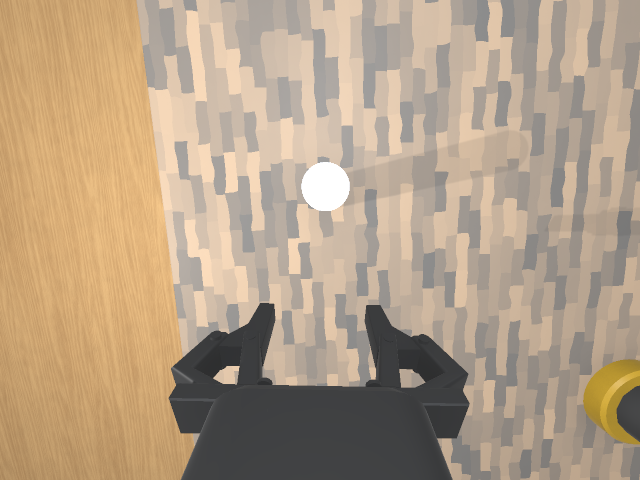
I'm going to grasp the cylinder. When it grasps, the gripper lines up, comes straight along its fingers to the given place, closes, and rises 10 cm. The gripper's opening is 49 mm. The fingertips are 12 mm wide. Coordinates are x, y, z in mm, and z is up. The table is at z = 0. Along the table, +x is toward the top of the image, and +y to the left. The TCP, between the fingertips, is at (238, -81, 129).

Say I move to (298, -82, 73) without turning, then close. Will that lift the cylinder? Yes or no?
Yes

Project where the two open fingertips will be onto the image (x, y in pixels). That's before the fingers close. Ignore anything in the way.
(288, 201) and (355, 202)
